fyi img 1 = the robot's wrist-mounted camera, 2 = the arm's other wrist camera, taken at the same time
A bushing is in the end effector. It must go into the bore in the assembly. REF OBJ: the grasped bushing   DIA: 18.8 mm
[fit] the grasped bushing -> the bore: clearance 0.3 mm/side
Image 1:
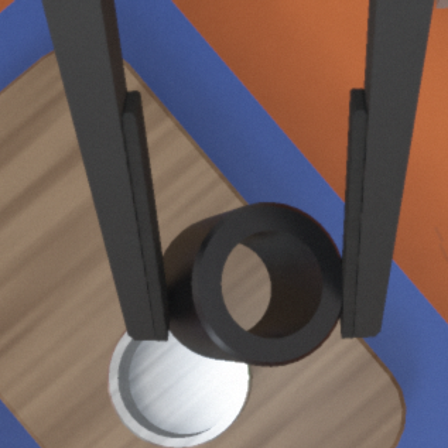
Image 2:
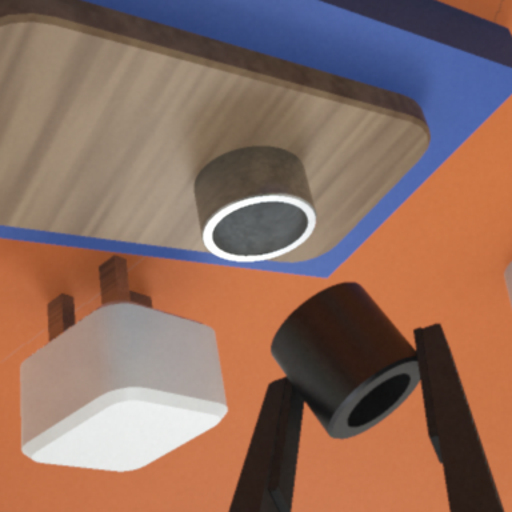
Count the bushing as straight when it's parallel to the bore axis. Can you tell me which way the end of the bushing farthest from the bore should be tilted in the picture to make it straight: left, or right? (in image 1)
Left

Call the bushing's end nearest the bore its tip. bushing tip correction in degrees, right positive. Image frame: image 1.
22

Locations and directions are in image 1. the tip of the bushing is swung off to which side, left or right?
left

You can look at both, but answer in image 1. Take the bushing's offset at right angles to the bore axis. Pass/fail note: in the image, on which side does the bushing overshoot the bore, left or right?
Right

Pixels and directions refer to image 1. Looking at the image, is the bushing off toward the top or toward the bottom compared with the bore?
It's off toward the top of the image.

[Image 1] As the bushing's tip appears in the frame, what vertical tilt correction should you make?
Tip tilted down

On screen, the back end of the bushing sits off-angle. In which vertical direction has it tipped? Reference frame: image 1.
Down

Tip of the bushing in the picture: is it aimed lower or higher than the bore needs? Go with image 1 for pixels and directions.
higher
